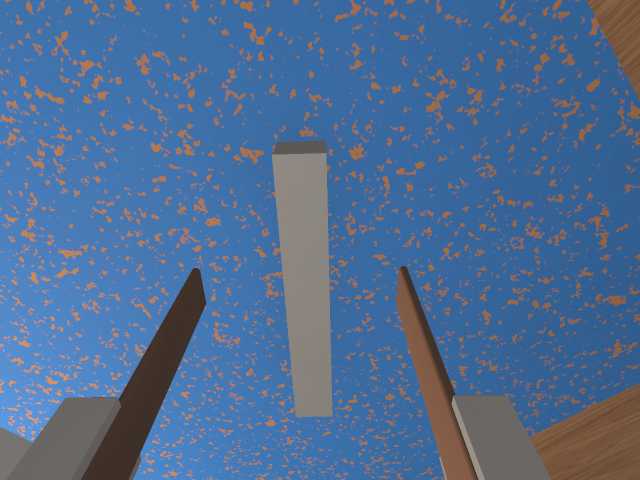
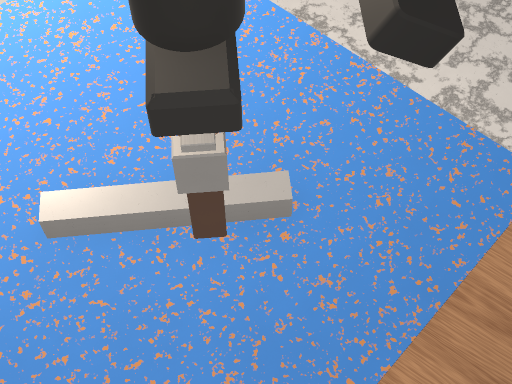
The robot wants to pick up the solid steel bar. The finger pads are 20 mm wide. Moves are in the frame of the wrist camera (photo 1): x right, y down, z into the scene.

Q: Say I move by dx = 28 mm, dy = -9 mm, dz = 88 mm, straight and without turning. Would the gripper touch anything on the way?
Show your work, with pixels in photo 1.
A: Path of the gripper's tip: [300, 285] to [348, 255]
Height above the table: 38 mm to -44 mm
After 43 mm, a finger hits the table at [408, 253].
Answer: Yes.
